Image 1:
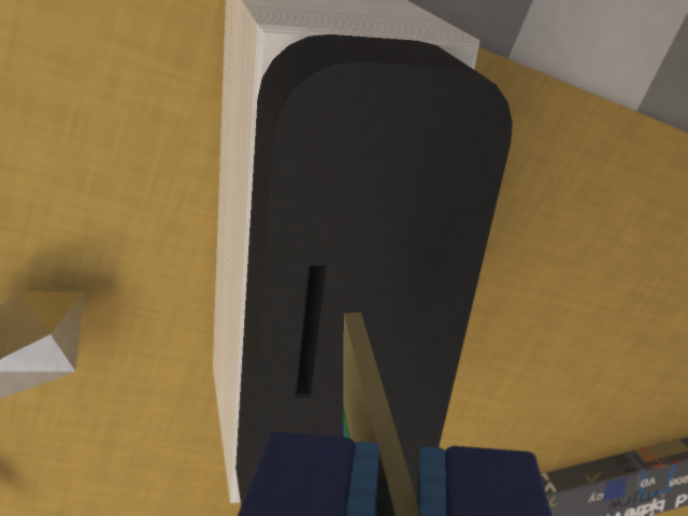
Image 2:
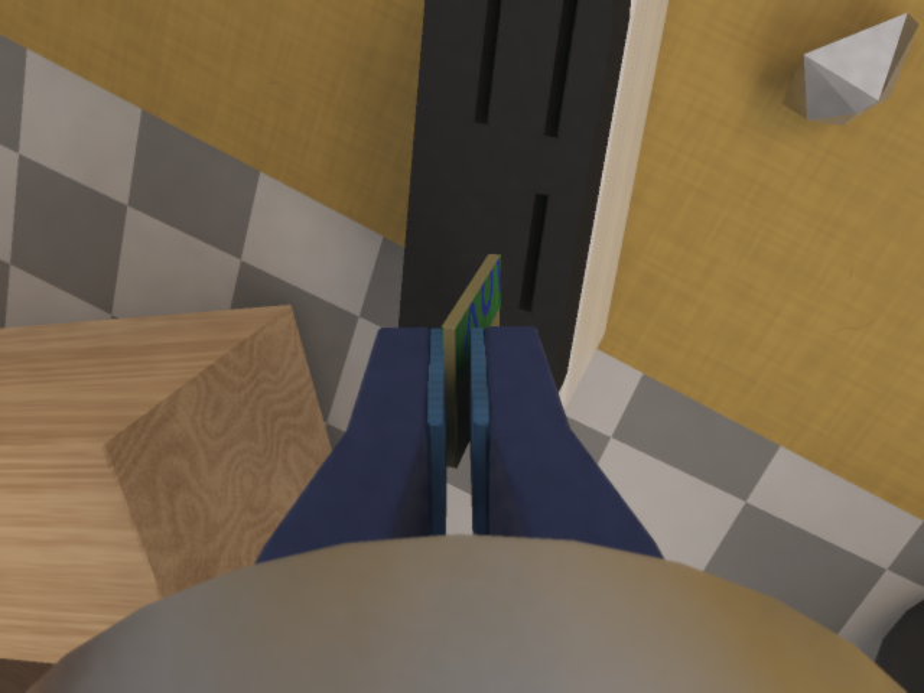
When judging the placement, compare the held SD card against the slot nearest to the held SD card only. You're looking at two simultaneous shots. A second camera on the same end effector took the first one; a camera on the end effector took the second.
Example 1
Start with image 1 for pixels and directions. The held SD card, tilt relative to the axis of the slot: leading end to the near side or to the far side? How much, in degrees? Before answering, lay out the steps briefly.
Leading end at (351, 389)
20 mm back along its center line: (380, 512)
If it were straight, that would be at (397, 510)
The difference has a component of 3.9 px to the near side
At about 6.24 px/mm, that's 3.9 / 6.24 = 0.6 mm
Its tail end leans asin(0.6 / 20) = 2° that way, so its leading end points to the far side
Final answer: 2° to the far side

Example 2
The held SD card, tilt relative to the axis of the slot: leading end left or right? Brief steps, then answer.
Leading end at (351, 389)
20 mm back along its center line: (380, 512)
If it were straight, that would be at (397, 510)
The difference has a component of 17.3 px left
At about 9.54 px/mm, that's 17.3 / 9.54 = 1.8 mm
Its tail end leans asin(1.8 / 20) = 5° that way, so its leading end points right
Final answer: right

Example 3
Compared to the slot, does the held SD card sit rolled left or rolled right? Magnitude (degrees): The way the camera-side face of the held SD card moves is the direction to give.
6° left

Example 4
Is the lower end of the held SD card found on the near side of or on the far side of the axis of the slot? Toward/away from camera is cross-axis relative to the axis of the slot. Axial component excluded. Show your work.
Image 1: leading end at (351, 389), slot at (311, 334)
Image 2: leading end at (494, 317), slot at (532, 255)
Let g be the gap along the axis, d the offset away from image 1's camera, and s the offset to the right in image 1
s ≈ 2.7 mm
In image 1 it looks 8.4 mm out along the axis: 0.6 g + 0.8 d - 0.02 s = 8.4
In image 2 it looks 12.8 mm out along the axis: 0.41 g - 0.57 d + 0.71 s = 12.8
Solving: g = 20.2 mm, d = -4.6 mm
Final answer: near side
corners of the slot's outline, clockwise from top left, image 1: (310, 266), (326, 266), (311, 395), (296, 396)
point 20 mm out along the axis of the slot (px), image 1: (340, 420)
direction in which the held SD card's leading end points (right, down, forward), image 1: [-0.14, -0.48, 0.86]
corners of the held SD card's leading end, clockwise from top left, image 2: (489, 253), (500, 254), (499, 377), (488, 376)
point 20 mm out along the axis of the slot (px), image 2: (502, 290)
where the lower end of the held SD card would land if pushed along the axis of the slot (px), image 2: (525, 279)
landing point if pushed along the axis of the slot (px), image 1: (319, 305)

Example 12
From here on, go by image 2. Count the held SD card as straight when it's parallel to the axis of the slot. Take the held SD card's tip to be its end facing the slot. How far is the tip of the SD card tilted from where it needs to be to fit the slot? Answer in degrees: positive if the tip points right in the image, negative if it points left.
-5°

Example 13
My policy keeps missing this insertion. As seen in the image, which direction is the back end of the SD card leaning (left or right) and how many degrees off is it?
Right, 5 degrees
